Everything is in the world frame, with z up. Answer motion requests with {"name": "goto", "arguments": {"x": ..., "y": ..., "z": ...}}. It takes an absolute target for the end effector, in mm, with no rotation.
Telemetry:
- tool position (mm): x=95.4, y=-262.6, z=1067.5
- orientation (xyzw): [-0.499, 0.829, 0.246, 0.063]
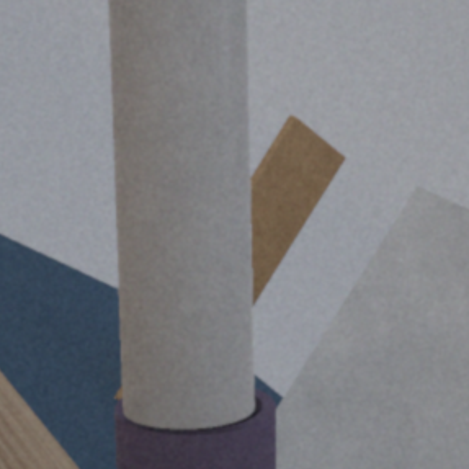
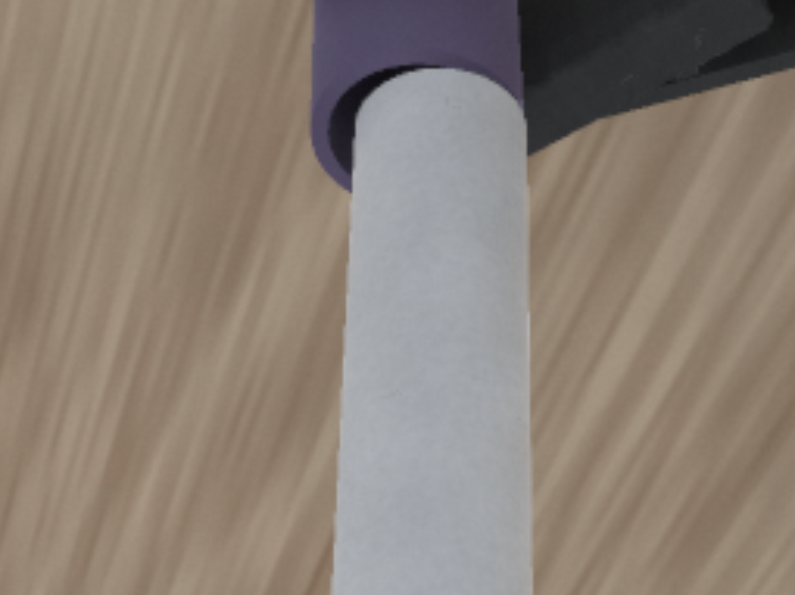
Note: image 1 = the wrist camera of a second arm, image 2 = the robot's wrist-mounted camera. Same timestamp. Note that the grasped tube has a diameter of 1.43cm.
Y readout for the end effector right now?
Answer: -262.6
